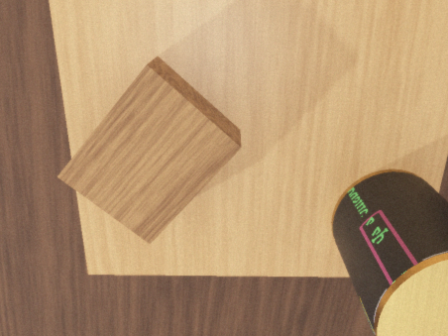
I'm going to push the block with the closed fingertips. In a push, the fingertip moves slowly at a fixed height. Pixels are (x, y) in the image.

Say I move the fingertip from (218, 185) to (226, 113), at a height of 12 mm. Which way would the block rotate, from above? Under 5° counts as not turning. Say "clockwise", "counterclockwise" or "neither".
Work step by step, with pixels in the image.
In the image, it goes mostly up.
The center of mass is at (153, 152). Projected to the push's height, it's at (155, 148).
The push's line passes right of the center of mass.
Pushing up, right of the center of mass, turns it counterclockwise.
Answer: counterclockwise
